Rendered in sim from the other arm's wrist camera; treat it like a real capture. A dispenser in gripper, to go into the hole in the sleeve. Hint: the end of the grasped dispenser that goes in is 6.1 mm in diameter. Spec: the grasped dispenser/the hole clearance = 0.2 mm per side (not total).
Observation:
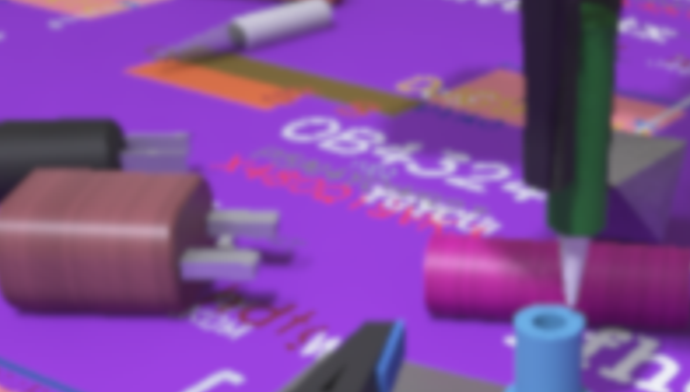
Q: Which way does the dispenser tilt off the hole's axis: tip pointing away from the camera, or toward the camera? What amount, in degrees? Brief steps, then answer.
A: If it were straight, the dispenser would be seen about 62° from end-on
It's seen about 60° from end-on
Its top leans 62 - 60 = 2° toward the camera, so its tip points away from the camera
Answer: 2 deg away
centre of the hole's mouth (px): [549, 321]
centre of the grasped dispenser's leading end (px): [571, 303]
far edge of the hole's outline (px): [549, 313]
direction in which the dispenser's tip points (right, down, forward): [-0.07, 0.86, 0.51]
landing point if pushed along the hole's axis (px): [570, 318]
